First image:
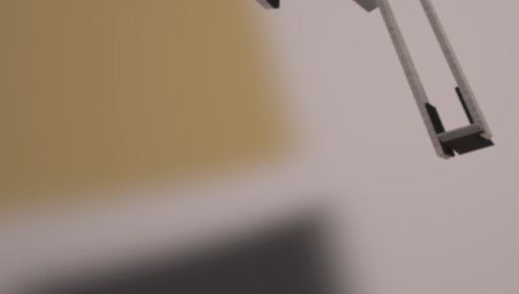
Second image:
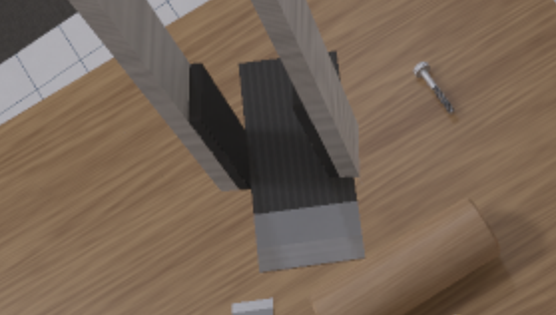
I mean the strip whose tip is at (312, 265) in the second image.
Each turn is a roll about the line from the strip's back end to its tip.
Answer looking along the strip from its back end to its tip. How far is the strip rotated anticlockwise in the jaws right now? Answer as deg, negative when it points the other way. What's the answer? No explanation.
+8.3

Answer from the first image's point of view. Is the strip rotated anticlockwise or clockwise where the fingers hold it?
Clockwise

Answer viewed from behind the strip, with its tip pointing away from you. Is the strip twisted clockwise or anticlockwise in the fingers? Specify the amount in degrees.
Anticlockwise, 8.3°

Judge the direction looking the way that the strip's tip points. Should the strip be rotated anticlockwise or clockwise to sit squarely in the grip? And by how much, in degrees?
Clockwise, 8.3°
